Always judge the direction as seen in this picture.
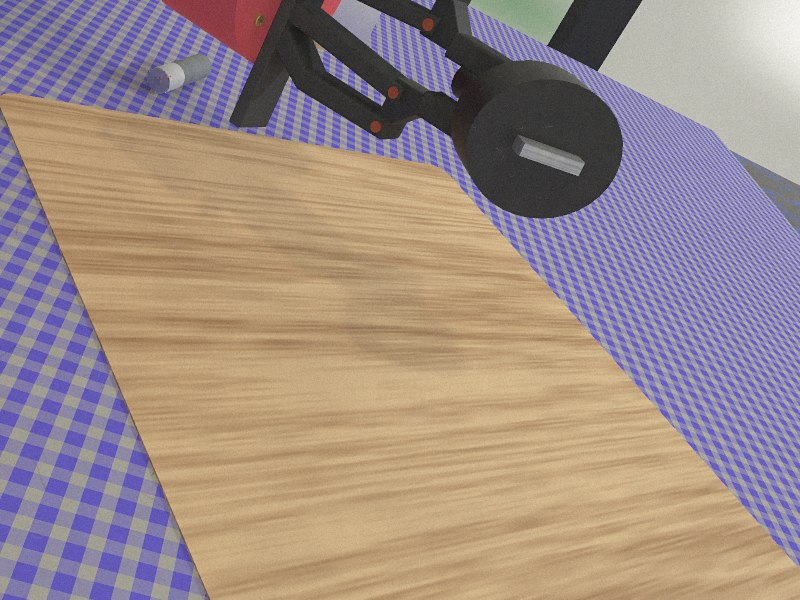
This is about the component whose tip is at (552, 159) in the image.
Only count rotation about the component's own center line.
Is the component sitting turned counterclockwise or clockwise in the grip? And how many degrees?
6° counterclockwise
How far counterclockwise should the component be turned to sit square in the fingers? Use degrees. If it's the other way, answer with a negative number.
-6
